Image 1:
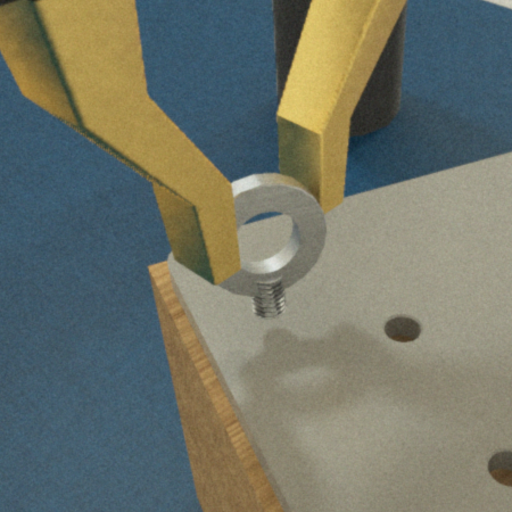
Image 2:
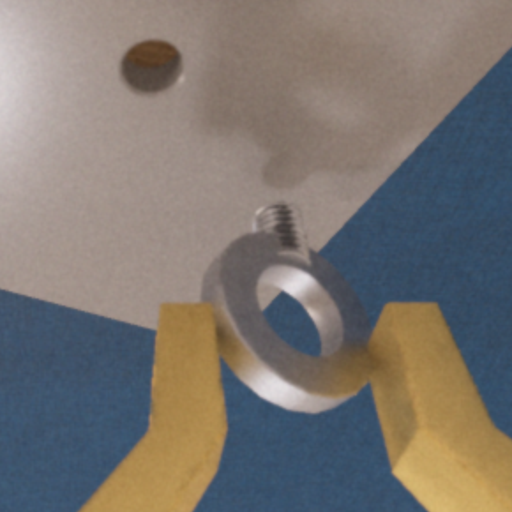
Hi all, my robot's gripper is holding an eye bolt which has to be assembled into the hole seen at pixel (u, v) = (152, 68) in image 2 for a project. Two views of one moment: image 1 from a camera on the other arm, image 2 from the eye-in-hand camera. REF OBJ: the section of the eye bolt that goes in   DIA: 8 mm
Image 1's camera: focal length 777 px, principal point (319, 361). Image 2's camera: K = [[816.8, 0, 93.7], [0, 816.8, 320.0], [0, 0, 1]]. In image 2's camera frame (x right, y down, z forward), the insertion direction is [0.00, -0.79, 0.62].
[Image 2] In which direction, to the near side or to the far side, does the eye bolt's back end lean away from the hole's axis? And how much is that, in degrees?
3° to the far side
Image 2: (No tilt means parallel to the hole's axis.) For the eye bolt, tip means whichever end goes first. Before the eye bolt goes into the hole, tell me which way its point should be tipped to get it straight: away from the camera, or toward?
Away
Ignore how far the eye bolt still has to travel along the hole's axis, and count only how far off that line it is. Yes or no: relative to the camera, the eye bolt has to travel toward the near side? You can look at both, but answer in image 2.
Yes
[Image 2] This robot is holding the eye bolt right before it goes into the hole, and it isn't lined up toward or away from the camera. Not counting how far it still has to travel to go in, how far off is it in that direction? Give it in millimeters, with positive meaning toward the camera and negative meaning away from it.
-27 mm
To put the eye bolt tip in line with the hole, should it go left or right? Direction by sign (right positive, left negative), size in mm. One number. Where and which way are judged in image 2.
-15
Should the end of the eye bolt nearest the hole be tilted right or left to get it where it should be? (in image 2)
left
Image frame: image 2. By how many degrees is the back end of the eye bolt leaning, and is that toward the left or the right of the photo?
3°, toward the left.
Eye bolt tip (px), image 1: (269, 309)
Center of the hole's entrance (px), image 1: (402, 327)
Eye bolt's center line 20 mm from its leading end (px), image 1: (262, 235)
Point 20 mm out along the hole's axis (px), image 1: (409, 260)
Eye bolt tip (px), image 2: (277, 217)
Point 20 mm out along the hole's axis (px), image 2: (159, 165)
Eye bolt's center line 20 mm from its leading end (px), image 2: (290, 322)
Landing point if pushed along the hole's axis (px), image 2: (272, 191)
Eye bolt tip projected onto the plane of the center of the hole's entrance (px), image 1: (270, 328)
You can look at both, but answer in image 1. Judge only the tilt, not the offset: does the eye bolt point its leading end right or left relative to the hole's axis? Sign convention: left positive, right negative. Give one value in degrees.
-1
